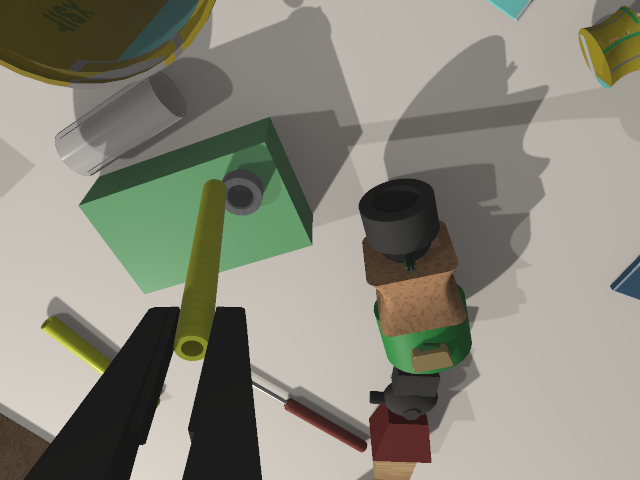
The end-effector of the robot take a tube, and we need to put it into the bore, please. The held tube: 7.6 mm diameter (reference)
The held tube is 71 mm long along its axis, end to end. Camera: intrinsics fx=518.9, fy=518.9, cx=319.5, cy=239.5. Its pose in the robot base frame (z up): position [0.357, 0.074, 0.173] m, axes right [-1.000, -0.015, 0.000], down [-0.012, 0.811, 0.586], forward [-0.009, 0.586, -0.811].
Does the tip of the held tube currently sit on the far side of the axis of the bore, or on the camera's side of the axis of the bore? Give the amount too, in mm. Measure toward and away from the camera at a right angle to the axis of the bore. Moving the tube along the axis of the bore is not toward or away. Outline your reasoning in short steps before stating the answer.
Tip at (214, 189), bore at (240, 197)
Gap along the axis ≈ 3.2 mm
Pushed straight in, it lands at (216, 184)
Its miss has a component of 5.4 px towards the camera
Scale that way ≈ 2.59 px/mm
Offset = 5.4 / 2.59 = 2.1 mm
Answer: 2.1 mm to the camera's side
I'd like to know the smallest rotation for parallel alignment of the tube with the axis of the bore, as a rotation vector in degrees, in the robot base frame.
[-3, 6, 0]
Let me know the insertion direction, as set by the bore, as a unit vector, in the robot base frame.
[0.00, 0.00, -1.00]
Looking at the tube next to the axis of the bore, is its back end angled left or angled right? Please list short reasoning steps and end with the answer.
Tip at (214, 189)
50 mm back along its center line: (201, 285)
If it were straight, that would be at (181, 294)
The difference has a component of 17.2 px right
At about 4.25 px/mm, that's 17.2 / 4.25 = 4.0 mm
Its back end leans asin(4.0 / 50) = 5° that way, so its tip points left
Answer: Right
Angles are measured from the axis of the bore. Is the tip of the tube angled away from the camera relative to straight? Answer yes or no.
yes
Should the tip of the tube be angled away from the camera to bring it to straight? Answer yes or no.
no
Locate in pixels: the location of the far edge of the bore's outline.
(237, 207)
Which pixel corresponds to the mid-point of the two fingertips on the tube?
(199, 313)
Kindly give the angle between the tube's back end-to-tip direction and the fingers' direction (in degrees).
7
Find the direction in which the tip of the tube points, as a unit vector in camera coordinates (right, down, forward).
[-0.10, -0.54, 0.84]
